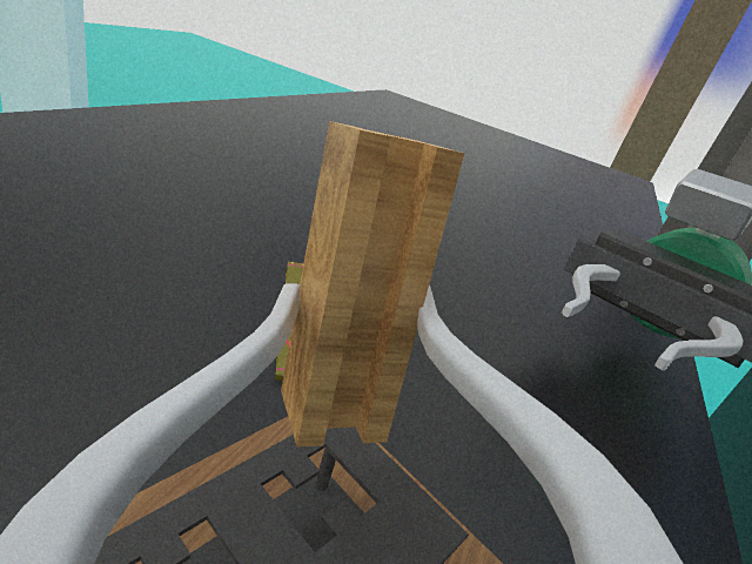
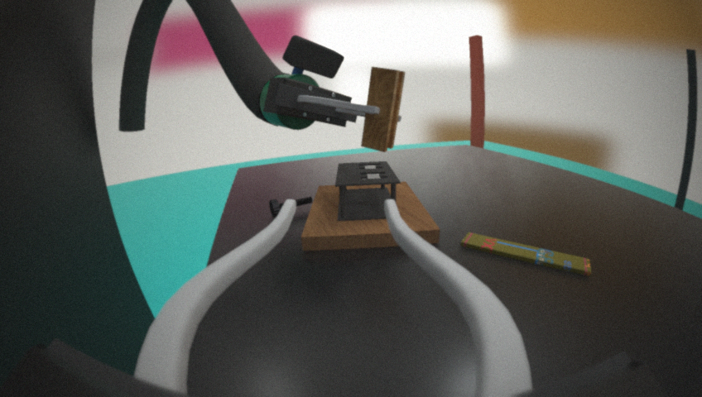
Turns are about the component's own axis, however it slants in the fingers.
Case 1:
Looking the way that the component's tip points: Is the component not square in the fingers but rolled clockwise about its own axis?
No
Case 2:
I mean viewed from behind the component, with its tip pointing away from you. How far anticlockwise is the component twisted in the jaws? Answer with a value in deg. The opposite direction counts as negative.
20
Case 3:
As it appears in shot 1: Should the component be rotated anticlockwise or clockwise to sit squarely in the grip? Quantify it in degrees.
Clockwise, 20 degrees
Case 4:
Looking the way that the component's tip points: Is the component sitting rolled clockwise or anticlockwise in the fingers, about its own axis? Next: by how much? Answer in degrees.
Anticlockwise, 20 degrees
